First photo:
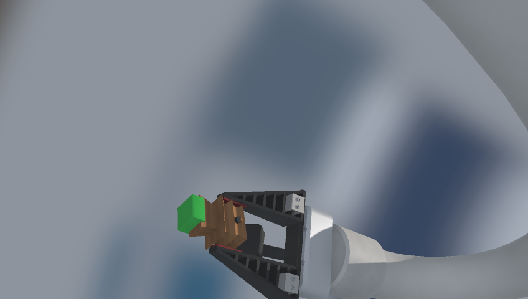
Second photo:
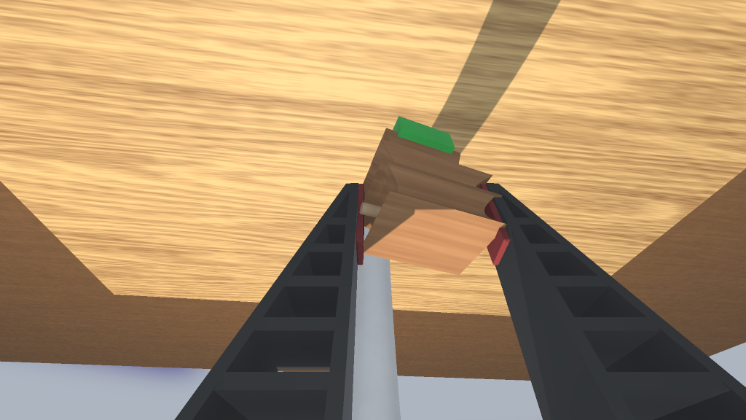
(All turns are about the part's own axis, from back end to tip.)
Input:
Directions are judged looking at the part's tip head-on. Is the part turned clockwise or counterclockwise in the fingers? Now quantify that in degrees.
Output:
Counterclockwise, 19.8 deg
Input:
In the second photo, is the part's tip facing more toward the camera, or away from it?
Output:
Away
